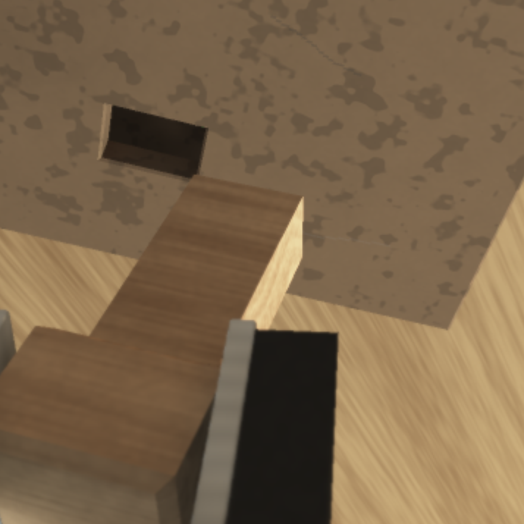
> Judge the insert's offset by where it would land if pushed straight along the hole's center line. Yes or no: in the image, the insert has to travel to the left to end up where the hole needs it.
Yes
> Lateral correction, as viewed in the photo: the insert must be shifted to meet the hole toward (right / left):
Left
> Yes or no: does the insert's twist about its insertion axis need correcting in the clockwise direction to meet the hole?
Yes
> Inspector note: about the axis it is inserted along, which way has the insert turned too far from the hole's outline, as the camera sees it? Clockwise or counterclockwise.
counterclockwise
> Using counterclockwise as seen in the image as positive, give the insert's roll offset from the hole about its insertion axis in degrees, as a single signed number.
13
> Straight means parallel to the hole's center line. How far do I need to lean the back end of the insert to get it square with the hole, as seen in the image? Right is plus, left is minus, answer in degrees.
12°
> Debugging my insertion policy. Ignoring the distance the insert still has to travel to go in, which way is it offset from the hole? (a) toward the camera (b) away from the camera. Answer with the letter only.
a
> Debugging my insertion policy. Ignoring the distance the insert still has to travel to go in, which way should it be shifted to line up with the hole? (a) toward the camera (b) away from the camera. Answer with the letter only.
b
